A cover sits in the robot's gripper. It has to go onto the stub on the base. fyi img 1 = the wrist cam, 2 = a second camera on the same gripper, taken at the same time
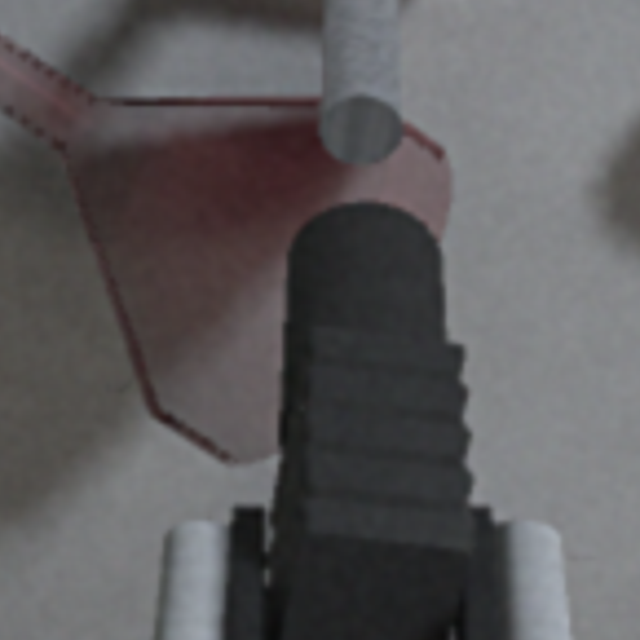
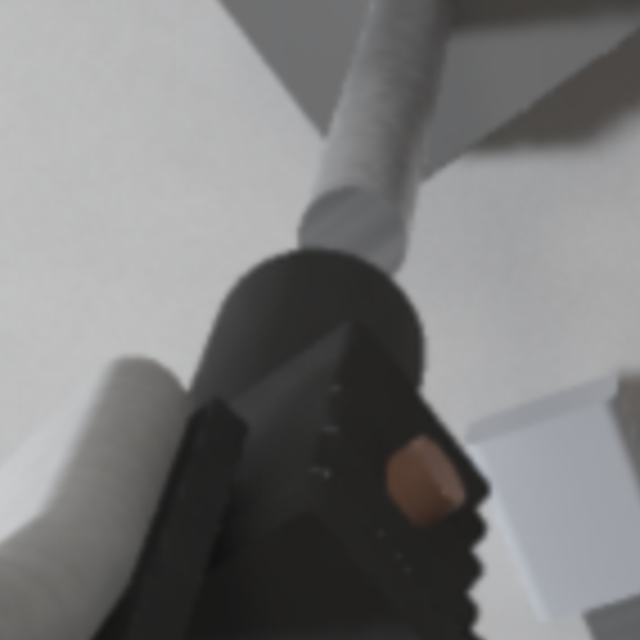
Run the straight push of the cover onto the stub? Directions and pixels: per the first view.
Yes. It's lined up and straight, so push it straight on.

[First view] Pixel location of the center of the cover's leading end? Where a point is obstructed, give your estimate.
(364, 263)

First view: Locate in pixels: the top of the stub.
(361, 130)

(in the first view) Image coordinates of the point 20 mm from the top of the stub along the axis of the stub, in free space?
(361, 261)

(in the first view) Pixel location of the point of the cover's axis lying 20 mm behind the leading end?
(365, 421)

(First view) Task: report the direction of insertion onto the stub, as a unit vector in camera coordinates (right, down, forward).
[0.00, -0.51, 0.86]

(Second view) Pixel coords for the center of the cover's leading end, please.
(319, 349)

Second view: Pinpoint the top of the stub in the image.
(352, 240)

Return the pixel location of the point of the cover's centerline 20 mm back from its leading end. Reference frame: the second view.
(281, 489)

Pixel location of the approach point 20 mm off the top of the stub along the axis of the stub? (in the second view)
(323, 350)

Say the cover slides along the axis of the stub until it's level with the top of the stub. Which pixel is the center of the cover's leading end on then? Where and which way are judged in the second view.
(349, 238)

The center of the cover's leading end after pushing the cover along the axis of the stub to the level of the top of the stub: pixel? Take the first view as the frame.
(364, 130)
